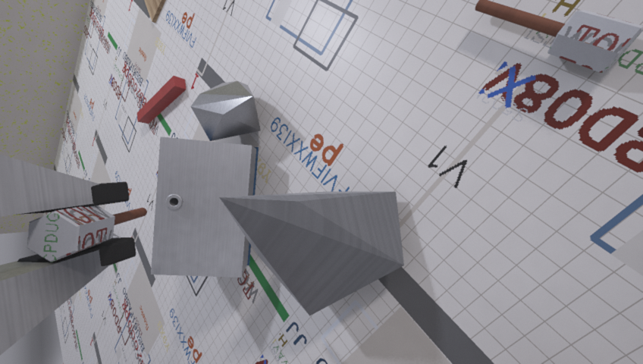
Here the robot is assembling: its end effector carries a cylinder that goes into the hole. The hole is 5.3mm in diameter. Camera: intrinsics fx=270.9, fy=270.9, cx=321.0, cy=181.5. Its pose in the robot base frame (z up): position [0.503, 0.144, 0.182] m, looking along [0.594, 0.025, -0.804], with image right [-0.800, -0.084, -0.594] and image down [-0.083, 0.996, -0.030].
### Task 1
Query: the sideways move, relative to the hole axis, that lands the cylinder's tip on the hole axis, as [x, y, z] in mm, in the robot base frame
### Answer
[-0.5, -1.1, -0.5]
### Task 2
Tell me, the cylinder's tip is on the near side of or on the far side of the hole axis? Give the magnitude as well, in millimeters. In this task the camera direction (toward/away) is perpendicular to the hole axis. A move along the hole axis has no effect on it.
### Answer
1.1 mm to the far side
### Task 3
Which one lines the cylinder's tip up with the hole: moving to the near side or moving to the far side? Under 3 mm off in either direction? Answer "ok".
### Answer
ok
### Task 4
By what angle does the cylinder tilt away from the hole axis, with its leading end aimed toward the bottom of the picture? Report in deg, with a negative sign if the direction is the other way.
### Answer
0
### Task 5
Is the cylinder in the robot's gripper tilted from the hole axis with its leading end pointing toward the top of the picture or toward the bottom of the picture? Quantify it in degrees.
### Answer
0°
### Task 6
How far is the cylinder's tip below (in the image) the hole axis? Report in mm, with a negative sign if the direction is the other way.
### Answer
0.8
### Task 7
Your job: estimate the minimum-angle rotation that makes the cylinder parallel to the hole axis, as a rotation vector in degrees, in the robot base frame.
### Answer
[0, 0, 0]
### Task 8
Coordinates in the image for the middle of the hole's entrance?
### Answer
(173,201)
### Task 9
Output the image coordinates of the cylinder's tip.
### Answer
(142,212)
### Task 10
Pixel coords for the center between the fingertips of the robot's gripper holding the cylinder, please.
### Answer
(115,219)
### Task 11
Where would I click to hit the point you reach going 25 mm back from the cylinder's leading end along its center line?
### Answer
(110,220)
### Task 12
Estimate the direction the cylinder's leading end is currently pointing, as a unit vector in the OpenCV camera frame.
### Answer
[-0.13, -0.04, 0.99]
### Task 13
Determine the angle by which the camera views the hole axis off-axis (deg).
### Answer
22
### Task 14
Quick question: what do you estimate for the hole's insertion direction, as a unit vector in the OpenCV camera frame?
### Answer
[-0.13, -0.04, 0.99]
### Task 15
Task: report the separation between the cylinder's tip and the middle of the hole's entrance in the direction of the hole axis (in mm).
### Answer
36.4
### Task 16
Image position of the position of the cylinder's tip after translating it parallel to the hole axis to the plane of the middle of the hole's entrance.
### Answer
(172,203)
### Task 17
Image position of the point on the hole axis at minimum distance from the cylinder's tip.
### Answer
(144,209)
